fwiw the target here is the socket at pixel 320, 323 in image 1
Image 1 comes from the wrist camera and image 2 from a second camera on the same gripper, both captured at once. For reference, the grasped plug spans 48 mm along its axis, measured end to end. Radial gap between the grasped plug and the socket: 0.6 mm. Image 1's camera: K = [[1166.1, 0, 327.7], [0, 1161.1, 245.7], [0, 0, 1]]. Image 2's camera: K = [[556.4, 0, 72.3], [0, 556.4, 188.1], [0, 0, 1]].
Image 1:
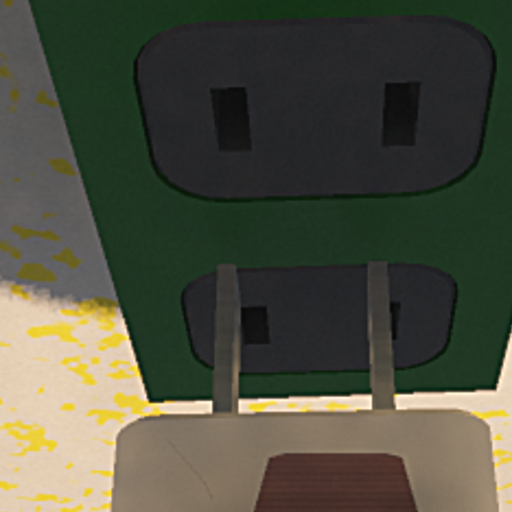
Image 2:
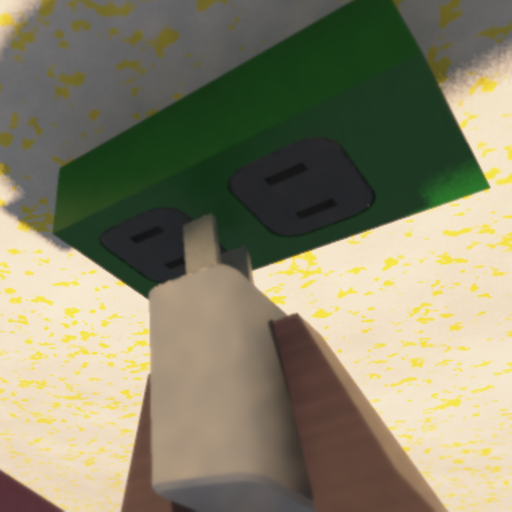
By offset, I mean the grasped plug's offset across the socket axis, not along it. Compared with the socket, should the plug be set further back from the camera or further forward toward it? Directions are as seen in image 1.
Further back

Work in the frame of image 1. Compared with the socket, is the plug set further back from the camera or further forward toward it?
Further forward

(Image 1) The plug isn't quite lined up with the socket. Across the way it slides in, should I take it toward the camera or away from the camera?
away

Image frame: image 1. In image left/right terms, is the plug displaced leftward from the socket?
Yes

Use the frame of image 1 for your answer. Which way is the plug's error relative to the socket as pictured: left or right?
Left
